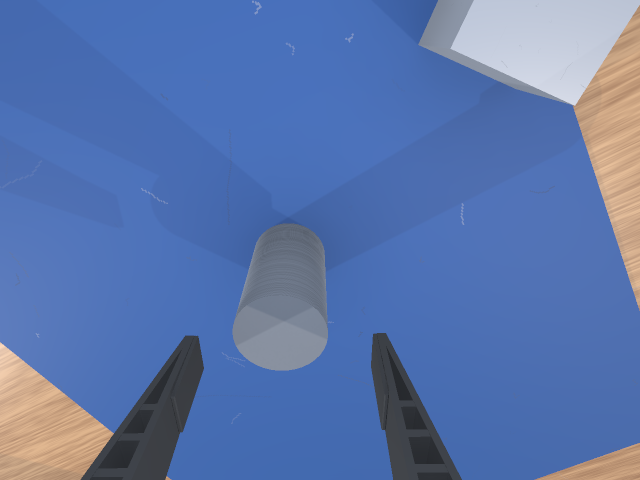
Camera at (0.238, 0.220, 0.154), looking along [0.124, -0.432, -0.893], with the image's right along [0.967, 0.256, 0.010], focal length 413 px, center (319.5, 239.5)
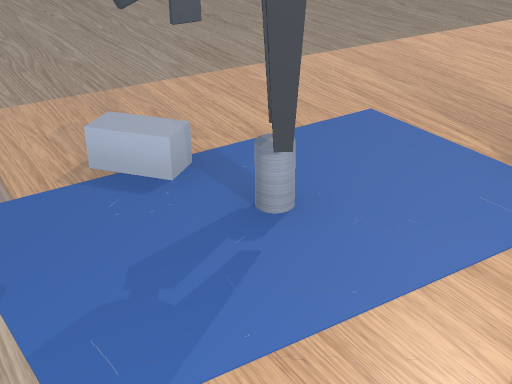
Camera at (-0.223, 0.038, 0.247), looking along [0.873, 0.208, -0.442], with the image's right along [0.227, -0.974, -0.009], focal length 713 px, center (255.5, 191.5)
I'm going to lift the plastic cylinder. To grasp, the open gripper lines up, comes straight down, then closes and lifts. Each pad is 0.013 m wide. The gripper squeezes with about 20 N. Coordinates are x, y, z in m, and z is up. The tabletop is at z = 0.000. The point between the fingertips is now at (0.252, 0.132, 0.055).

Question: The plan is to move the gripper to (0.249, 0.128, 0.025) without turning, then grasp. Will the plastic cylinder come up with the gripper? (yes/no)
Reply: yes

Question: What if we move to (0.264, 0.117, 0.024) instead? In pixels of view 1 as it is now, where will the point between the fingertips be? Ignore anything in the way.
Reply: (314, 331)

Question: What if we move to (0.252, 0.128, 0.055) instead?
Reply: (283, 361)

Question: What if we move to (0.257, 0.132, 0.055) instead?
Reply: (304, 354)

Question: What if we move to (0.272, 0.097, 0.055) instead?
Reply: (322, 435)
